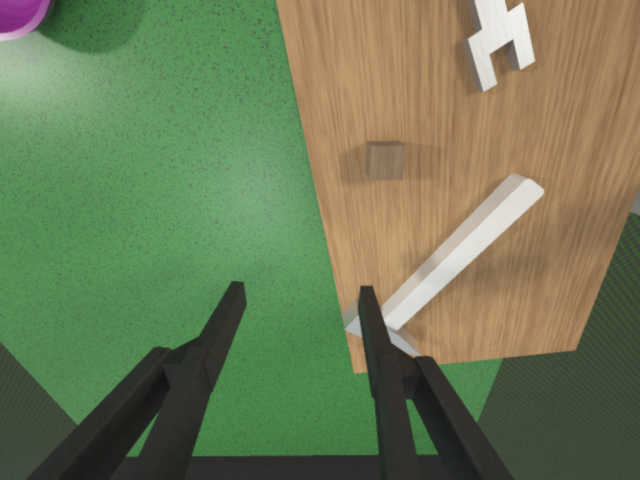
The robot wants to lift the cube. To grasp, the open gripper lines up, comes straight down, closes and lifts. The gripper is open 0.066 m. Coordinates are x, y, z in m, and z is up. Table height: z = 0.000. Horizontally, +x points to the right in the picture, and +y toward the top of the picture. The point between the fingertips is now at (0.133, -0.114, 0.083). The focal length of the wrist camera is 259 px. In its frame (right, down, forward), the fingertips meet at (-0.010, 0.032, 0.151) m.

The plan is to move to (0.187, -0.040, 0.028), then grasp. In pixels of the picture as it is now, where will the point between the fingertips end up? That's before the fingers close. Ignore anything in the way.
(390, 148)

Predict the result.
The fingers miss it, and close on air.
